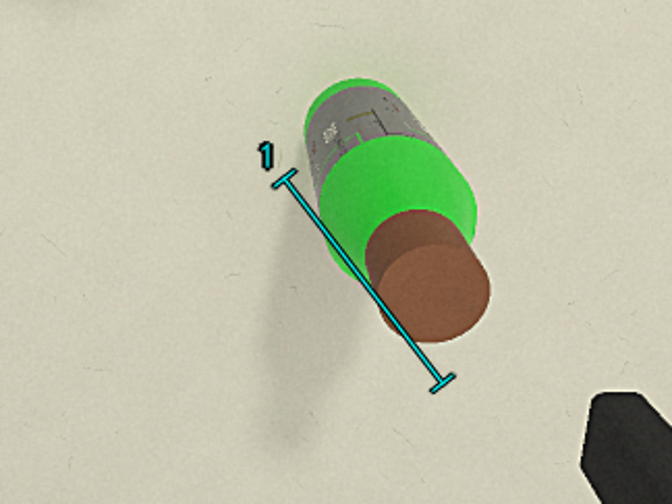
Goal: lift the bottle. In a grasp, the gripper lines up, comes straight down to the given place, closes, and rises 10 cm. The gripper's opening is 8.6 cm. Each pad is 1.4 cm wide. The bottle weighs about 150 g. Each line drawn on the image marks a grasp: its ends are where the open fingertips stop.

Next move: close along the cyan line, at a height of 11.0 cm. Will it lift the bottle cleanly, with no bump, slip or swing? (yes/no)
no
